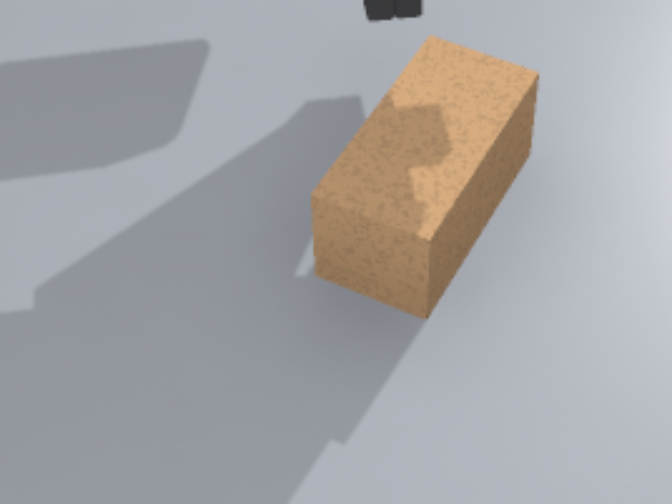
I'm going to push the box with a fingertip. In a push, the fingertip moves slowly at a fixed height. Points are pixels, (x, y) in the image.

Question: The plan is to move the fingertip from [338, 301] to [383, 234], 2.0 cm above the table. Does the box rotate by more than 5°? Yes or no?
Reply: No
